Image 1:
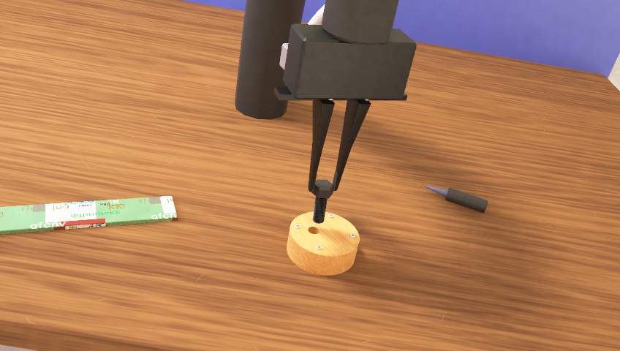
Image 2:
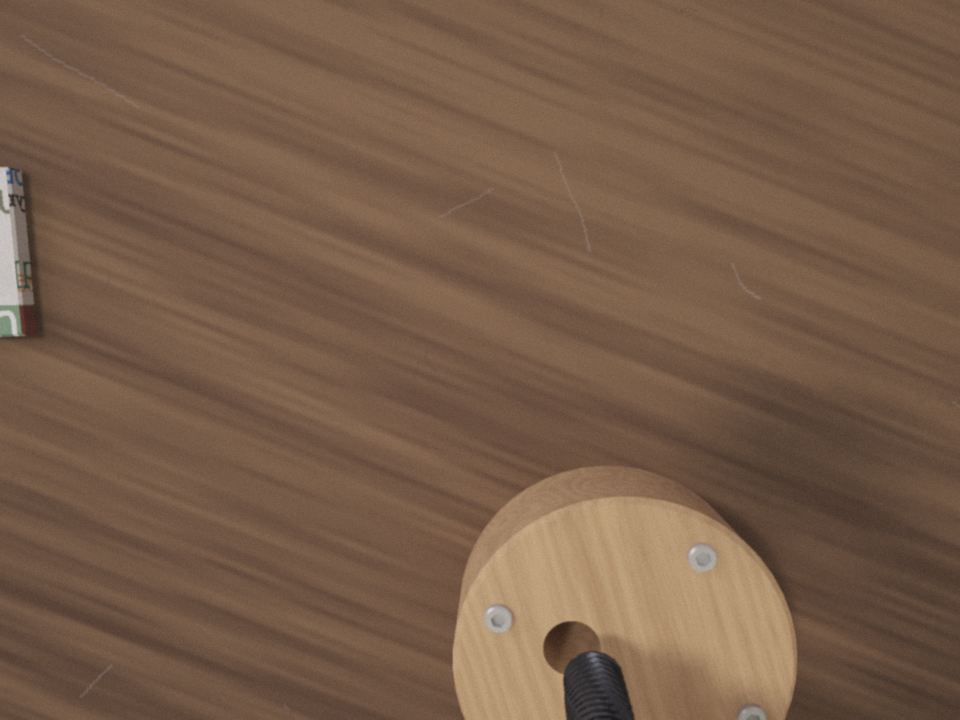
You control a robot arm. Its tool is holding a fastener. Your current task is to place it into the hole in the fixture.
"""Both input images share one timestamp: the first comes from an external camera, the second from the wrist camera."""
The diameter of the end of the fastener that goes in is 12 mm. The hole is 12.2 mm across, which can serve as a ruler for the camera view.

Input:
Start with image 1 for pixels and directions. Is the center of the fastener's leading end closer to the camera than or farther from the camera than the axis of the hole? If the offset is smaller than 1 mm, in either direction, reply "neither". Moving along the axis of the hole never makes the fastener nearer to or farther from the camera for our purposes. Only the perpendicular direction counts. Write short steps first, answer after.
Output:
Image 1: tip at (318, 220), hole at (313, 230)
Image 2: tip at (592, 678), hole at (571, 648)
Let g be the gap along the axis, d the offset away from image 1's camera, and s the offset to the right in image 1
s ≈ 2.4 mm
In image 1 it looks 10.7 mm out along the axis: 0.8 g + 0.6 d = 10.7
In image 2 it looks 6.0 mm out along the axis: 0.48 g - 0.7 d + 0.53 s = 6.0
Solving: g = 12.2 mm, d = 1.6 mm
Answer: Farther
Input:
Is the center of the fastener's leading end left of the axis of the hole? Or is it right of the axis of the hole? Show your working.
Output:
Tip at (318, 220), hole at (313, 230)
Gap along the axis ≈ 12.2 mm
Pushed straight in, it lands at (316, 229)
Its miss has a component of 2.3 px right
Scale that way ≈ 0.97 px/mm
Offset = 2.3 / 0.97 = 2.4 mm
Answer: Right
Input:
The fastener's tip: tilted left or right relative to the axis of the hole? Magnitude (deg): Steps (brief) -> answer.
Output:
Tip at (318, 220)
30 mm back along its center line: (321, 195)
If it were straight, that would be at (323, 196)
The difference has a component of 1.5 px left
At about 1.01 px/mm, that's 1.5 / 1.01 = 1.5 mm
Its back end leans asin(1.5 / 30) = 3° that way, so its tip points right
Answer: Right, 3°
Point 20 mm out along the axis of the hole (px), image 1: (317, 214)
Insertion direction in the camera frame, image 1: [-0.16, 0.83, 0.53]
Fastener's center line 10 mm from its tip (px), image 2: (598, 708)
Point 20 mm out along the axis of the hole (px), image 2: (582, 705)
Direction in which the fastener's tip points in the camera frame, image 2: [0.07, -0.07, 1.00]
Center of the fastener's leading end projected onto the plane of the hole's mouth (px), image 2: (585, 646)
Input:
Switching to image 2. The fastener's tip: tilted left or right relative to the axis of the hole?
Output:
Right
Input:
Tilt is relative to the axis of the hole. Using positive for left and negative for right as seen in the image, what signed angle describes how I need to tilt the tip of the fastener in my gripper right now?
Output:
2°
